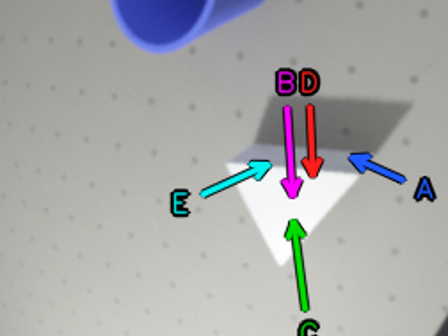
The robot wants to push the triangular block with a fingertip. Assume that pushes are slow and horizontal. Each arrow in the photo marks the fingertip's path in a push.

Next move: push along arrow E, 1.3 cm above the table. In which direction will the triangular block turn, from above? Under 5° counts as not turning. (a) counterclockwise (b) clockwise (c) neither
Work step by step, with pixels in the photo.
The push goes from [203, 194] to [267, 164].
In the photo, it goes mostly right.
The center of mass is at [297, 191]. Projected to the push's height, it's at [300, 188].
The push's line passes above the center of mass.
Pushing right, above the center of mass, turns it clockwise.
Answer: b
